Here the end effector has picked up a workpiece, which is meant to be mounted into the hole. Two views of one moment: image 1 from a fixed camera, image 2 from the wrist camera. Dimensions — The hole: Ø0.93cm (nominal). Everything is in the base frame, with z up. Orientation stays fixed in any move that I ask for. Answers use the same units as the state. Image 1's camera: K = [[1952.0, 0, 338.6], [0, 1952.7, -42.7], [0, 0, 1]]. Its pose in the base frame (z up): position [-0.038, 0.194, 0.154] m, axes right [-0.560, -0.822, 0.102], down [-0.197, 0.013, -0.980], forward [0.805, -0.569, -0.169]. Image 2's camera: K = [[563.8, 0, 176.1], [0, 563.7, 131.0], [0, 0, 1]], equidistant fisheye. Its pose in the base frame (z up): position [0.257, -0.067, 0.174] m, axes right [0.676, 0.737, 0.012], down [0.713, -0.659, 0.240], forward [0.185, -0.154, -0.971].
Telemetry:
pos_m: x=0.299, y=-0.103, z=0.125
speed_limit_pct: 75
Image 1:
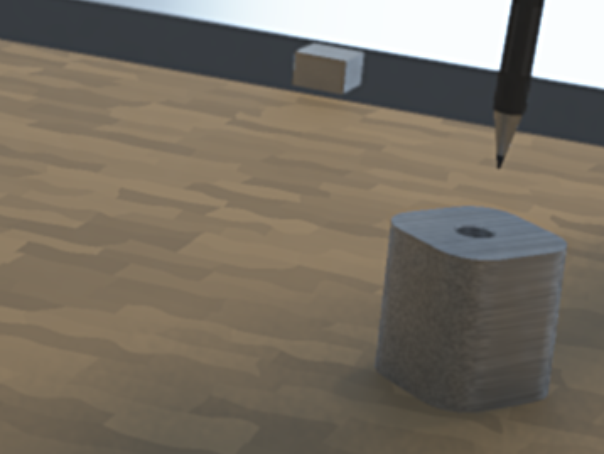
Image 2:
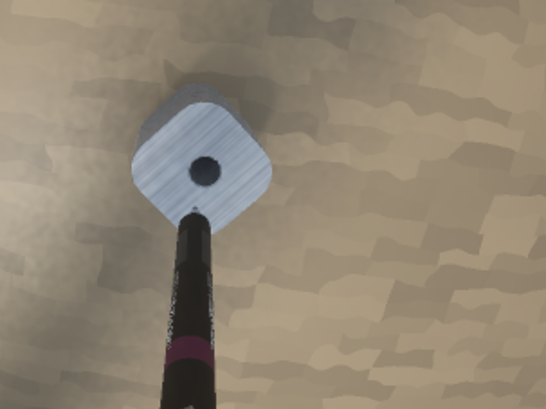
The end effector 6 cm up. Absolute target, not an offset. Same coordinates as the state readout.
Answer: x=0.299, y=-0.103, z=0.185
